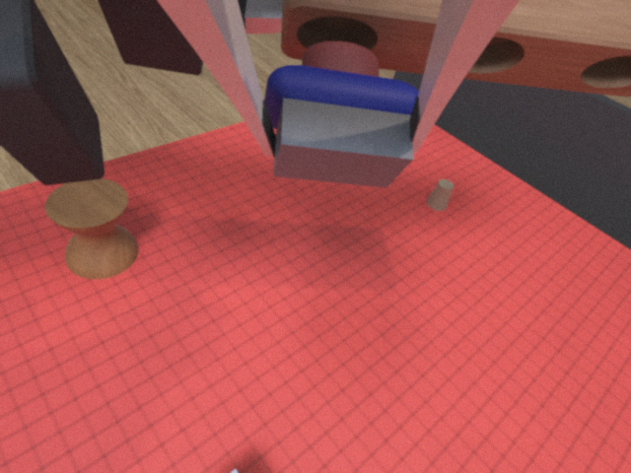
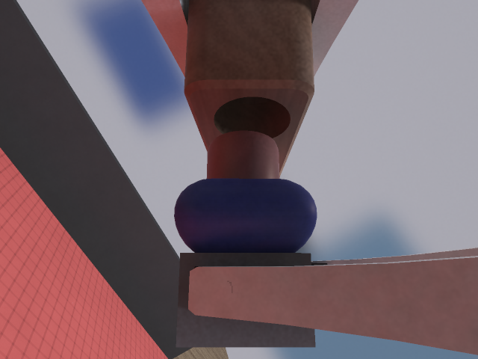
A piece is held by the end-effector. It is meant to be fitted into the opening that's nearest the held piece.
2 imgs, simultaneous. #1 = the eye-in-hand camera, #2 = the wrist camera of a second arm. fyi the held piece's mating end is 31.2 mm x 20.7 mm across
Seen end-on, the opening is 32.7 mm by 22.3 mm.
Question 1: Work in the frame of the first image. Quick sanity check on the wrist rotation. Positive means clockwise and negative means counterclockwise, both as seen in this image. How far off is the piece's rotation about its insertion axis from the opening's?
2°
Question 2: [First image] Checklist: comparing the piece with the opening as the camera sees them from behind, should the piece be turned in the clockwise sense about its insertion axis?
No
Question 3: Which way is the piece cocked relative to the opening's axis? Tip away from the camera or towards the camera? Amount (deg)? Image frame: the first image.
Away, 1°
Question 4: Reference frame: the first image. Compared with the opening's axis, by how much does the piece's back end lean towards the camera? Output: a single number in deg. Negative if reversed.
+1
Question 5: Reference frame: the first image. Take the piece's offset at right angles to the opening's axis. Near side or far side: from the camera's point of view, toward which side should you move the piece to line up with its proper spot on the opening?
Near side
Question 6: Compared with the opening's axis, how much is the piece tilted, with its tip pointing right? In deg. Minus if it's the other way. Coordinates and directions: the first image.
+1
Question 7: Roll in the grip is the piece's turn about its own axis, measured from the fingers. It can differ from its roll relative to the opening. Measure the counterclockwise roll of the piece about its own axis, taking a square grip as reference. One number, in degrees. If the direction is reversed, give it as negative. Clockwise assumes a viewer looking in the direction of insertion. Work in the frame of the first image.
-15
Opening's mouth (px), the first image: (337, 37)
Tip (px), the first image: (340, 59)
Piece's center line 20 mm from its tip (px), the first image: (340, 103)
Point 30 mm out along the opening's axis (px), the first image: (337, 104)
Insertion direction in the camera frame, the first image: [0.01, -0.96, 0.26]
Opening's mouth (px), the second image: (251, 123)
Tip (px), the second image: (242, 150)
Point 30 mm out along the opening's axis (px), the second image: (251, 225)
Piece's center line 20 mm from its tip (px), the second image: (243, 217)
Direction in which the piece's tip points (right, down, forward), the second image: [0.00, -0.97, 0.24]
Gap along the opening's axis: 7.7 mm
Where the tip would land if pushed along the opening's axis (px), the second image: (243, 125)
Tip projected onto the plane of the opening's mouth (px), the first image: (340, 42)
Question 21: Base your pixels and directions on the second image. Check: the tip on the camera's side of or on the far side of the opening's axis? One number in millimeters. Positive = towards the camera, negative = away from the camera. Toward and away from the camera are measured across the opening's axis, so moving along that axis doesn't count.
-1.8
